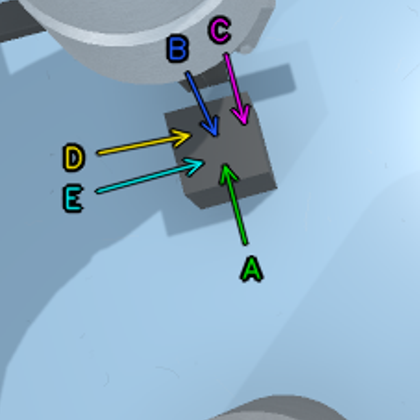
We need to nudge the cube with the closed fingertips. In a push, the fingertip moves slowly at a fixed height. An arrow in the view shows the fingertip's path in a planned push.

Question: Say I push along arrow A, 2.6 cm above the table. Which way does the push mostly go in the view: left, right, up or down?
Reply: up

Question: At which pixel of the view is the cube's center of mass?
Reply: (223, 152)

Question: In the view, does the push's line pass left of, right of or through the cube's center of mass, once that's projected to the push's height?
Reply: Through it

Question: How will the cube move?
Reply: It slides along with almost no turn.
